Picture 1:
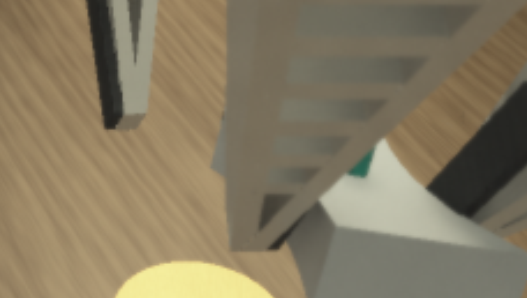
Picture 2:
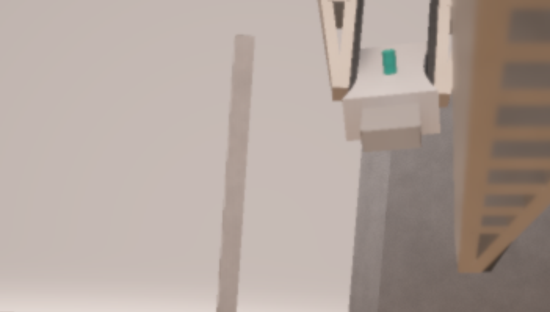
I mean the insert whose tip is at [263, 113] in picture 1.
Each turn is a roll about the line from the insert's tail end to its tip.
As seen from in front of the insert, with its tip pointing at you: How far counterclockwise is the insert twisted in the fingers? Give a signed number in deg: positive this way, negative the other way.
9.2
